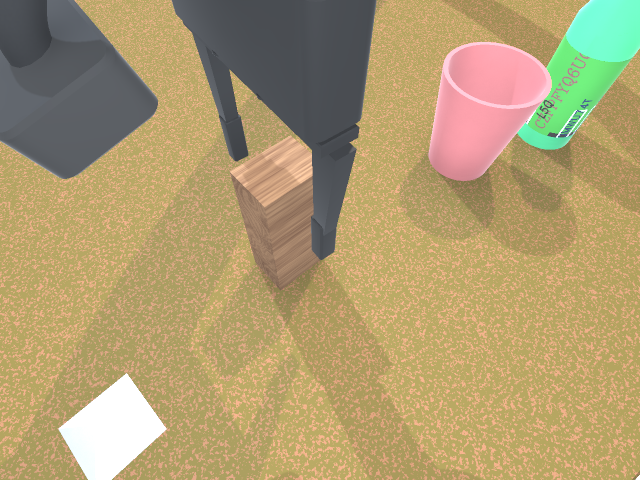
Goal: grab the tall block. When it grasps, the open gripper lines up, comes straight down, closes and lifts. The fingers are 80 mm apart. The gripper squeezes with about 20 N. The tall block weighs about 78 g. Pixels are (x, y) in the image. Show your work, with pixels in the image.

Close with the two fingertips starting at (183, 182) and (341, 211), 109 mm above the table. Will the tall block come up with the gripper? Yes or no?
Way in: clear.
Between the pads: nothing. They close 7 mm short of it.
Answer: No
